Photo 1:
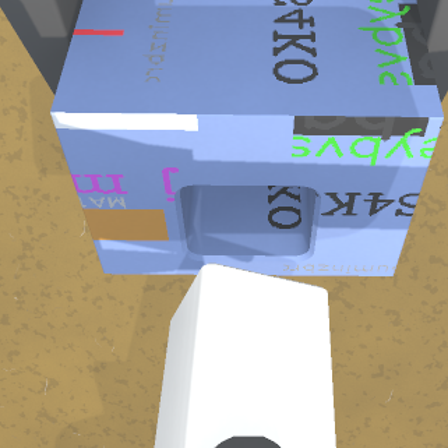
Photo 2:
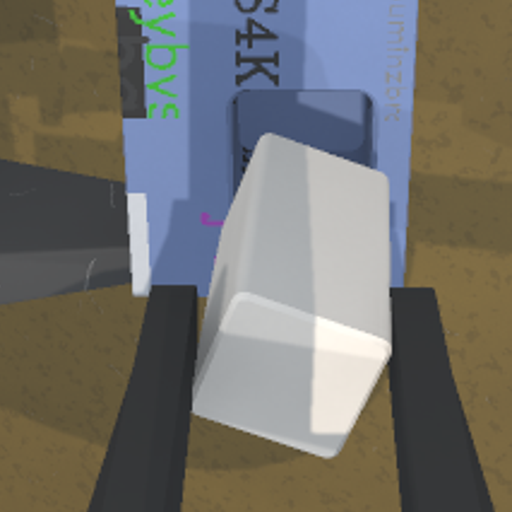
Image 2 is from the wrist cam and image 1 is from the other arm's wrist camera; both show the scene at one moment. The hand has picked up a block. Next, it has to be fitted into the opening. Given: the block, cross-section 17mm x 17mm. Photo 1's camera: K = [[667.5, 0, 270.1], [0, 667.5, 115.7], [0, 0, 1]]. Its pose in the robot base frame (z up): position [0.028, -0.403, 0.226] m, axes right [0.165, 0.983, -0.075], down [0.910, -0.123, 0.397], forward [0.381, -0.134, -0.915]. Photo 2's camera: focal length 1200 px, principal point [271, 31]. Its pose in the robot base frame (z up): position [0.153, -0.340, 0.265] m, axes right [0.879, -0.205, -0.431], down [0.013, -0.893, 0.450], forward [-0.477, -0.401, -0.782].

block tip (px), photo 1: [246, 304]
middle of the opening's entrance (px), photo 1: [248, 226]
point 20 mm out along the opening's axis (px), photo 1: [244, 362]
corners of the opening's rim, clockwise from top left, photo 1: [177, 187], [317, 189], [308, 260], [187, 258]
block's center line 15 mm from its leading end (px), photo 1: [241, 419]
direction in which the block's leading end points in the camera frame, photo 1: [0.01, -0.70, 0.71]
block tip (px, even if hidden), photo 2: [303, 204]
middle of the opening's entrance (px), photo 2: [302, 156]
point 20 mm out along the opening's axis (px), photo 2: [302, 241]
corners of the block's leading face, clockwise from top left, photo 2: [266, 132], [386, 176], [339, 273], [224, 232]
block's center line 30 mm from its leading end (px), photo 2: [288, 367]
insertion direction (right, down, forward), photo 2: [0.02, -0.41, 0.91]
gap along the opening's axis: 12.1 mm
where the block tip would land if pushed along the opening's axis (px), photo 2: [303, 155]
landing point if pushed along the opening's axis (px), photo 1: [248, 227]
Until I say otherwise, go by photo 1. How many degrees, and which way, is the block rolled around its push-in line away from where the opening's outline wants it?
20° clockwise.
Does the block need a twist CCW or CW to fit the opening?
It needs a 20° twist CCW.
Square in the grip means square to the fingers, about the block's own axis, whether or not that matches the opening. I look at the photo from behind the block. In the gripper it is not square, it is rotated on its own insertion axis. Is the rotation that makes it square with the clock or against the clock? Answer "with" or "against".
against
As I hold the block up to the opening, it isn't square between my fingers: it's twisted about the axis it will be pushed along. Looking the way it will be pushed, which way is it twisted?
Clockwise
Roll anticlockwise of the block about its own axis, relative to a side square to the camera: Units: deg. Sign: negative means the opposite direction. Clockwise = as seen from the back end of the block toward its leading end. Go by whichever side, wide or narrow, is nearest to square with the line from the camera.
-19
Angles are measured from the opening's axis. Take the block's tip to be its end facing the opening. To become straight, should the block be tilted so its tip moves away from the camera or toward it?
It should be tilted so its tip moves toward the camera.
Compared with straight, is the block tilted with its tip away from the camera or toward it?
It's tilted with its tip away from the camera.
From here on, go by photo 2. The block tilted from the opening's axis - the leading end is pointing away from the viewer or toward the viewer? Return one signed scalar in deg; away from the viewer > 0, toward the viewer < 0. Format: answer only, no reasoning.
-1
